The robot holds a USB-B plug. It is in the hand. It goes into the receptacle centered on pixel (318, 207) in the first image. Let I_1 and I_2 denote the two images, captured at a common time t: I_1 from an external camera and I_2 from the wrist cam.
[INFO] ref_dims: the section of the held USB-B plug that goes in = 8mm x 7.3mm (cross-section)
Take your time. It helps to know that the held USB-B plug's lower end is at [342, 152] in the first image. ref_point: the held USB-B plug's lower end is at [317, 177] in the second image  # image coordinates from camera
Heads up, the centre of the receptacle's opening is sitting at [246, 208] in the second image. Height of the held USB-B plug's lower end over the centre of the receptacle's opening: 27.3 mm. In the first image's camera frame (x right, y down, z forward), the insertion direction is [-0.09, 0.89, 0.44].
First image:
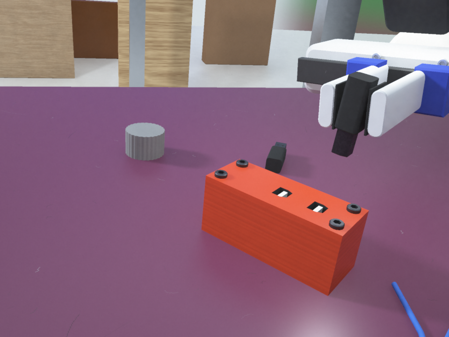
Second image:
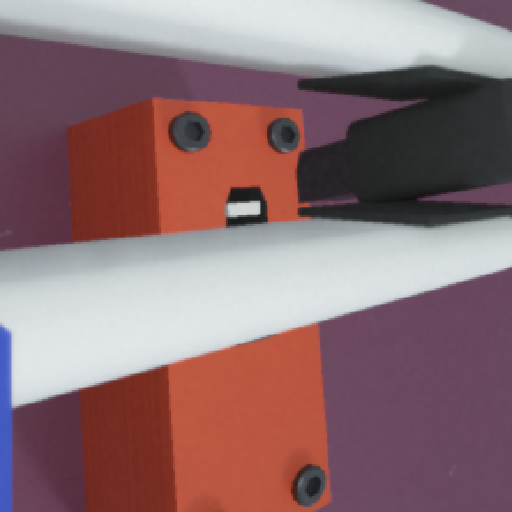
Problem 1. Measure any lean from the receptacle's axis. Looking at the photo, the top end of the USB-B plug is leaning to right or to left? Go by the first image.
right
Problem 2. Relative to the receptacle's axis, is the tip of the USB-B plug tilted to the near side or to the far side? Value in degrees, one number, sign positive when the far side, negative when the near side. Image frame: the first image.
2
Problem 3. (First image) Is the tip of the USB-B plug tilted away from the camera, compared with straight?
Yes
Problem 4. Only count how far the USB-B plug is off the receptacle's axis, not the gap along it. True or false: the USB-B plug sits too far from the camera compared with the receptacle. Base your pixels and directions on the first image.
True
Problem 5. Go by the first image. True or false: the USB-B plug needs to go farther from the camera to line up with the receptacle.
False
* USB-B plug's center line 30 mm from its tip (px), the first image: [360, 89]
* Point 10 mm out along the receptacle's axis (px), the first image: [322, 188]
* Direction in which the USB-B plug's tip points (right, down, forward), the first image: [-0.13, 0.87, 0.48]
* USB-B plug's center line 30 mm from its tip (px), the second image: [490, 137]
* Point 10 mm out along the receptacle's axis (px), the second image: [281, 204]
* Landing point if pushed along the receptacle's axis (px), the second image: [210, 192]
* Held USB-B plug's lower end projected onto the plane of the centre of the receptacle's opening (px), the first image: [330, 204]
